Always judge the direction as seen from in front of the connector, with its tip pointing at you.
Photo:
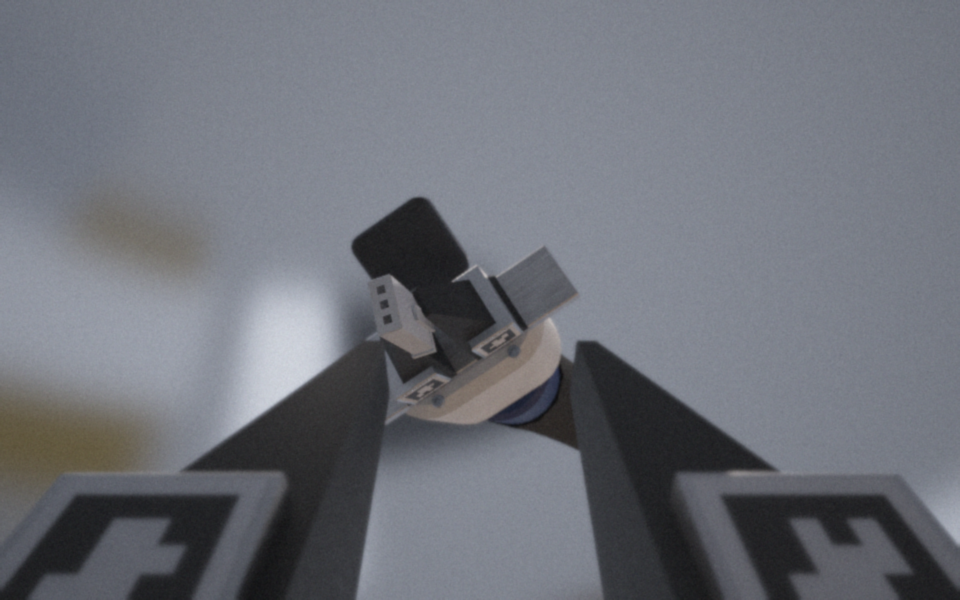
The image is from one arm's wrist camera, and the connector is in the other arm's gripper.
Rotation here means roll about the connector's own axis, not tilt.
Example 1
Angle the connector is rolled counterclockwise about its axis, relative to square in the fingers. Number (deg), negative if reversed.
-15
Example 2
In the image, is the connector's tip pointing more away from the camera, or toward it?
Toward
